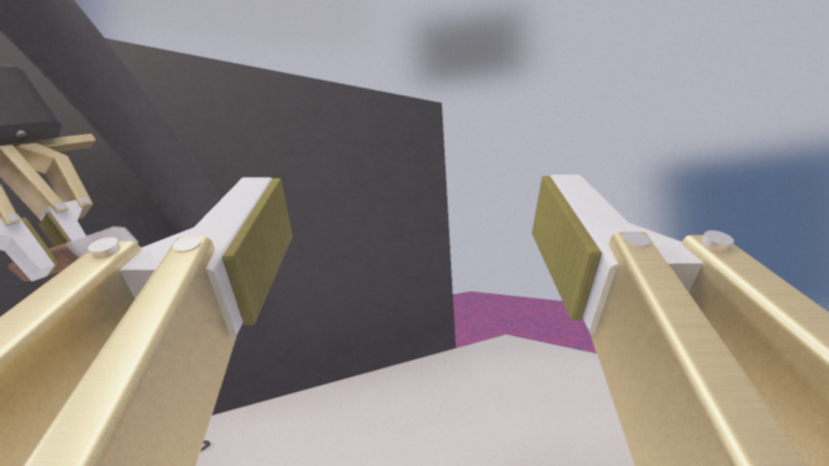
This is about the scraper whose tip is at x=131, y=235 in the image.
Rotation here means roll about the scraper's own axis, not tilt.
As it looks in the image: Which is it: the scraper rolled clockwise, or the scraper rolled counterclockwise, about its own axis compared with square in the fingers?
counterclockwise

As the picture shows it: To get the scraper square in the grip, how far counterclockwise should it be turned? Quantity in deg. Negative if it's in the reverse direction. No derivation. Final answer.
-18
